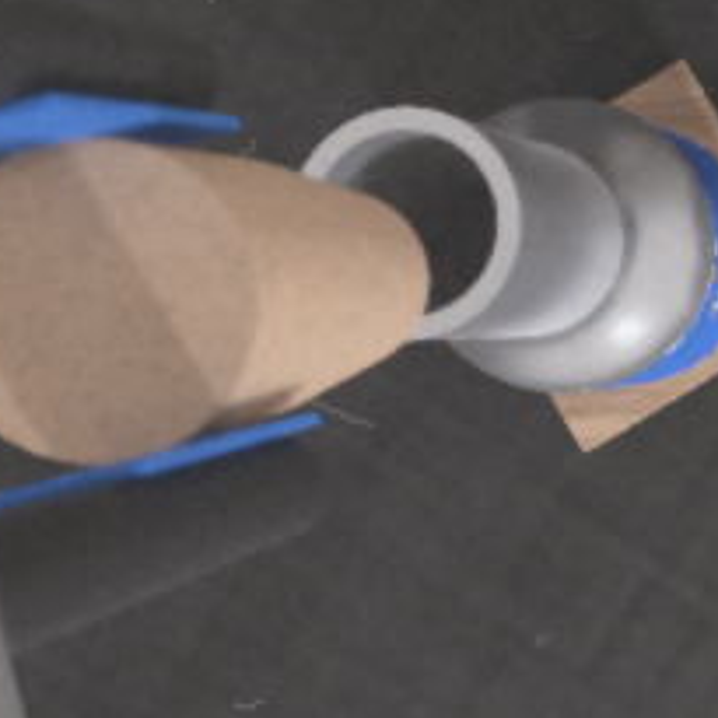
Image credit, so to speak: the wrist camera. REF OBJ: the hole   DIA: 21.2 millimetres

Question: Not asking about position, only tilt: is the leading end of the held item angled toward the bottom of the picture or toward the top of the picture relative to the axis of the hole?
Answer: up
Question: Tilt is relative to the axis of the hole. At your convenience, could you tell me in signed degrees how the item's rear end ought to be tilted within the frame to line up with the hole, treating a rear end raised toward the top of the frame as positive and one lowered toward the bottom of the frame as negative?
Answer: +3°
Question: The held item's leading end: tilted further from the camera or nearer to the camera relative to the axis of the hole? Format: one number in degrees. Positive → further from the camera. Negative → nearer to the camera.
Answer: 3
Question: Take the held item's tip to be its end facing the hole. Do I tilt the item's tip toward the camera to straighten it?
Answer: Yes.
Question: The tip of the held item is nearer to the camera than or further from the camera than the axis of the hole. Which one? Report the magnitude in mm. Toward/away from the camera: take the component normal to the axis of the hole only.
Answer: nearer, 9.6 mm
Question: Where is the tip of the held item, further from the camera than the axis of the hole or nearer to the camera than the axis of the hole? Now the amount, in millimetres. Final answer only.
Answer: nearer, 9.6 mm
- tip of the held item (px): (338, 280)
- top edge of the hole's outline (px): (414, 130)
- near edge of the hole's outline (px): (497, 232)
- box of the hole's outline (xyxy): [311, 130, 497, 317]
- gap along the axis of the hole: 32.7 mm
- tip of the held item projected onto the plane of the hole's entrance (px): (483, 287)
